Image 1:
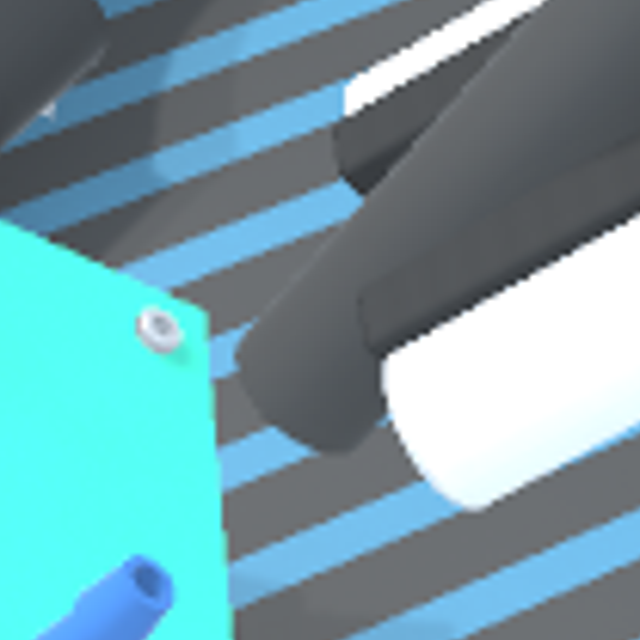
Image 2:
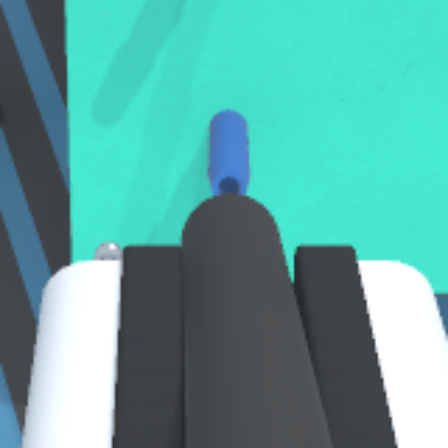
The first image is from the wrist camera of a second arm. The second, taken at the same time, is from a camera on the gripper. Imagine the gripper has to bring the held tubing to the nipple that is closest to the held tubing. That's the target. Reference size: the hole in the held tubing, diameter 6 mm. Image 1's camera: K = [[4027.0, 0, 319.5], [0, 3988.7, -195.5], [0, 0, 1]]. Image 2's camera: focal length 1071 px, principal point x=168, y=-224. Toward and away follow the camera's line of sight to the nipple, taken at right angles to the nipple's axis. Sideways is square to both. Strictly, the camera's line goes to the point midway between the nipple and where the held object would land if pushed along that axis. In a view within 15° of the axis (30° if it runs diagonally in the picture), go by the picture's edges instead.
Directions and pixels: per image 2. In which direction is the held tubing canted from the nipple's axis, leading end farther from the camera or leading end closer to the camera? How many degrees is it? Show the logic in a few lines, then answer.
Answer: If it were straight, the held tubing would be seen about 24° from end-on
It's seen about 23° from end-on
Its rear end leans 24 - 23 = 1° closer to the camera, so its leading end points farther from the camera
=> Farther, 1°
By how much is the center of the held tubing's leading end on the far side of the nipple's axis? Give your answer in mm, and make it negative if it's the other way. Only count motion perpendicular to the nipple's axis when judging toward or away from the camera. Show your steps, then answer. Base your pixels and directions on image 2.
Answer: Image 2: leading end at x=230, y=241, nipple at x=229, y=188
Image 1: leading end at x=299, y=393, nipple at x=150, y=582
Let g be the gap along the axis, d the offset away from image 2's camera, and s the offset to the right in image 2
s ≈ 0.1 mm
In image 2 it looks 5.2 mm out along the axis: 0.37 g + 0.93 d = 5.2
In image 1 it looks 15.2 mm out along the axis: 0.79 g + 0.36 d + 0.5 s = 15.2
Solving: g = 20.3 mm, d = -2.5 mm
=> -2.5
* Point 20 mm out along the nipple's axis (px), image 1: x=327, y=411
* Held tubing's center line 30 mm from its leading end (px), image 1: x=577, y=89
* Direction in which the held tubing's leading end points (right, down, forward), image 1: [-0.57, 0.69, 0.44]
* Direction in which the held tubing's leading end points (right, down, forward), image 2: [0.00, 0.01, 1.00]
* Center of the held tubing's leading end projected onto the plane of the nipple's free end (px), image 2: x=229, y=167
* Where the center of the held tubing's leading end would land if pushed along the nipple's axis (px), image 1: x=119, y=568
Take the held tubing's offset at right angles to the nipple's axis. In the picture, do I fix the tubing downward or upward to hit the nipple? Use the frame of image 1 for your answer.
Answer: Fix it downward in the picture.
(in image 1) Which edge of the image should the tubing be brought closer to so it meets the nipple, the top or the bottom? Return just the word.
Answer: bottom
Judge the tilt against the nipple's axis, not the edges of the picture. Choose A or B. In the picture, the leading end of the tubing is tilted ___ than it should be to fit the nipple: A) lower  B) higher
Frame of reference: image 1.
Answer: A
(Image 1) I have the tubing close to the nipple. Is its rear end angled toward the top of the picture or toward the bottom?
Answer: Top
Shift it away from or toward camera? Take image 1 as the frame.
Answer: Away
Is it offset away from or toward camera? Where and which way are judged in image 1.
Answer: Toward
